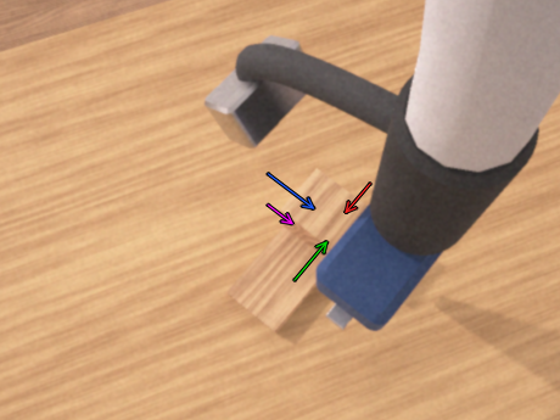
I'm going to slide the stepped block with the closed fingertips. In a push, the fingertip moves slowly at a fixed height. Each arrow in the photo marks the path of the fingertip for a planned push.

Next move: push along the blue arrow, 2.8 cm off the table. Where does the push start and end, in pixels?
From (268, 173) to (313, 208)

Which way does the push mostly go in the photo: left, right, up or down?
right

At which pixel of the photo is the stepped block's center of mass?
(311, 237)

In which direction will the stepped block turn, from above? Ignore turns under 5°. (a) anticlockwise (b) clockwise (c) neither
b
